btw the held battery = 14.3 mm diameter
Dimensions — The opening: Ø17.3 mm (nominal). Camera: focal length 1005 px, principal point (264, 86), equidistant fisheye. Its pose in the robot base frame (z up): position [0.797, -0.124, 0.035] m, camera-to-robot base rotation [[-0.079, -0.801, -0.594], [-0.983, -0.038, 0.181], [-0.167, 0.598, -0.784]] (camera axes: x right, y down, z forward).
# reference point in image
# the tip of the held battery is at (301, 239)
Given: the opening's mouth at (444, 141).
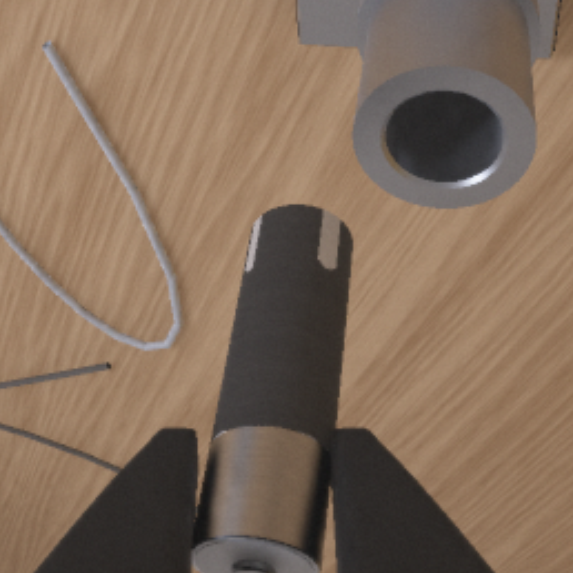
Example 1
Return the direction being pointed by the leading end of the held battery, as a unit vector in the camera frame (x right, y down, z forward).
[0.13, -0.60, 0.79]
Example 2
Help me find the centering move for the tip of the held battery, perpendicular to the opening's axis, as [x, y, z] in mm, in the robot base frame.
[5.6, -19.0, 0.0]
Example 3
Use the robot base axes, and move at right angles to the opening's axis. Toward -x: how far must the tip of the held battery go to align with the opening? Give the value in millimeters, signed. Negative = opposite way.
-5.6
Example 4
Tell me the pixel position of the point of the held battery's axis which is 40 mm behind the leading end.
(265, 490)
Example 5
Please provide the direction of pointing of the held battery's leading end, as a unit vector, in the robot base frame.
[0.01, 0.04, -1.00]
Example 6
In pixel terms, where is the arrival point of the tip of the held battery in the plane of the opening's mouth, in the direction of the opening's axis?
(316, 164)
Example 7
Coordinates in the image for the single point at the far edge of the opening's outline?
(436, 185)
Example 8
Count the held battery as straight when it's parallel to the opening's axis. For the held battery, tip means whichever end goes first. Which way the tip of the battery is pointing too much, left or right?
It points too much to the left.
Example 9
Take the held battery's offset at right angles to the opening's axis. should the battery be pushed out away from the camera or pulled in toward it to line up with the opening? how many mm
pulled in toward the camera, 7.4 mm
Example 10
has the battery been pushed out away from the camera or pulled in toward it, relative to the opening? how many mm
pushed out away from the camera, 7.4 mm
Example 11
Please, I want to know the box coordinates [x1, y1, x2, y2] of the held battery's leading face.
[250, 202, 353, 273]
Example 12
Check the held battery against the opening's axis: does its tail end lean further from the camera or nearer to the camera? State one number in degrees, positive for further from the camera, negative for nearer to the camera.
0
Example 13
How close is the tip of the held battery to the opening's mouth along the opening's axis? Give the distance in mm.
15.8 mm
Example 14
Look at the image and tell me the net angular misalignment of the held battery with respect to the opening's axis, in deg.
2°
